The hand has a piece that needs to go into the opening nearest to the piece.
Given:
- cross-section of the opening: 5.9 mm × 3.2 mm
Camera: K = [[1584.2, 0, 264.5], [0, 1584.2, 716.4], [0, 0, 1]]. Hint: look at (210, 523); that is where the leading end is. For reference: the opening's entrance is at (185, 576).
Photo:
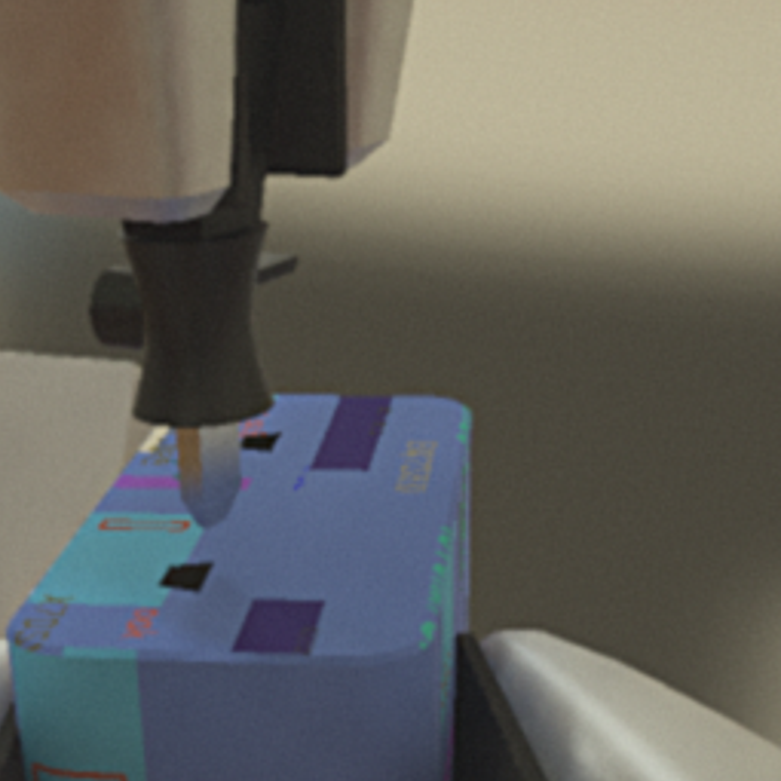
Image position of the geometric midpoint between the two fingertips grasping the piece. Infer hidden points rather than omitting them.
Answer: (203, 186)

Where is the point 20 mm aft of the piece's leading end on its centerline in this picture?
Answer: (195, 259)

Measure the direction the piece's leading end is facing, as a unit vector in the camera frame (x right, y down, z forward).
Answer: [0.04, 0.89, 0.45]

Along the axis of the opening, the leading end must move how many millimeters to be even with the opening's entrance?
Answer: 2.7 mm

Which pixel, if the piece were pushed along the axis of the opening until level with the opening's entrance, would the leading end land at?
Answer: (211, 556)

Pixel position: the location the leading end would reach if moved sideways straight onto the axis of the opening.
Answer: (183, 542)

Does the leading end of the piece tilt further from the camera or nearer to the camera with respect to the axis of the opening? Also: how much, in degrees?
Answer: 0°

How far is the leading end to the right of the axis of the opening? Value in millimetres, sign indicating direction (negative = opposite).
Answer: +2.1

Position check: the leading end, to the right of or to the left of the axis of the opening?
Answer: right

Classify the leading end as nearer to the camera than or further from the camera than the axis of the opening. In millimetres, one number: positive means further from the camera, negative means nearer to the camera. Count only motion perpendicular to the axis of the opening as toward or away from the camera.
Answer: +3.9

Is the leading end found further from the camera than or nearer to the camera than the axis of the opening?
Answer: further

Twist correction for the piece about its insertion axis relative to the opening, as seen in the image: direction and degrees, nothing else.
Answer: counterclockwise 22°
